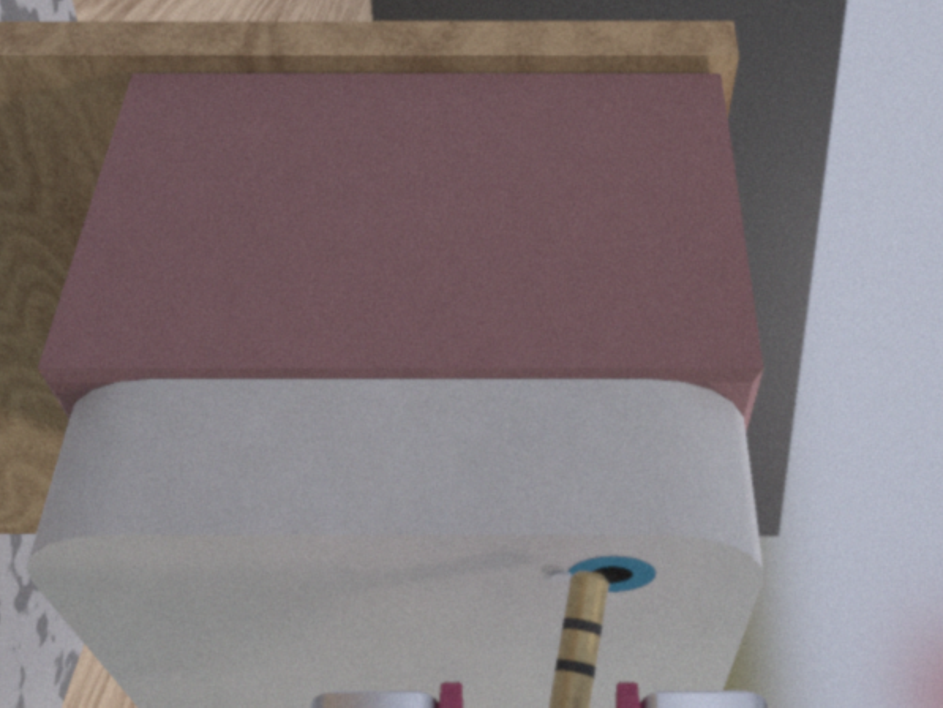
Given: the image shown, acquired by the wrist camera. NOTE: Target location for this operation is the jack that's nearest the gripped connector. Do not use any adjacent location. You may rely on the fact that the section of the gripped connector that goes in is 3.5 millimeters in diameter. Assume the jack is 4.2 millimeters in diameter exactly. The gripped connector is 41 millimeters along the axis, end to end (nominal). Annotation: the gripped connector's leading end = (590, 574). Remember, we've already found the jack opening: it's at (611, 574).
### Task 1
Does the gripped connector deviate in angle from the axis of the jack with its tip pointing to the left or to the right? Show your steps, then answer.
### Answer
Tip at (590, 574)
10 mm back along its center line: (571, 690)
If it were straight, that would be at (594, 687)
The difference has a component of 22.7 px to the left
At about 11.63 px/mm, that's 22.7 / 11.63 = 2.0 mm
Its back end leans asin(2.0 / 10) = 12° that way, so its tip points to the right
So: right
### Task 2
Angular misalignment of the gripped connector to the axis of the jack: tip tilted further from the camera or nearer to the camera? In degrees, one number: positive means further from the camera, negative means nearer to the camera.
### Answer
-12
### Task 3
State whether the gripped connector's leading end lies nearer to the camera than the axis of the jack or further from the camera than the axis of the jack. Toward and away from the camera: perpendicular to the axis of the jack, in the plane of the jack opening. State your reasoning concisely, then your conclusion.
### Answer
Tip at (590, 574), jack at (611, 574)
Gap along the axis ≈ 2.7 mm
Pushed straight in, it lands at (589, 546)
Its miss has a component of 28.7 px nearer to the camera
Scale that way ≈ 4.41 px/mm
Offset = 28.7 / 4.41 = 6.5 mm
So: nearer
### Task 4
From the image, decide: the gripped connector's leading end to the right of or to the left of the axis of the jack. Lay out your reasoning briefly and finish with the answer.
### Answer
Tip at (590, 574), jack at (611, 574)
Gap along the axis ≈ 2.7 mm
Pushed straight in, it lands at (589, 546)
Its miss has a component of 20.6 px to the left
Scale that way ≈ 10.62 px/mm
Offset = 20.6 / 10.62 = 1.9 mm
So: left
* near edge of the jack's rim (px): (611, 565)
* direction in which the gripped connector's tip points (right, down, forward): [0.18, -0.88, 0.45]
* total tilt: 16°
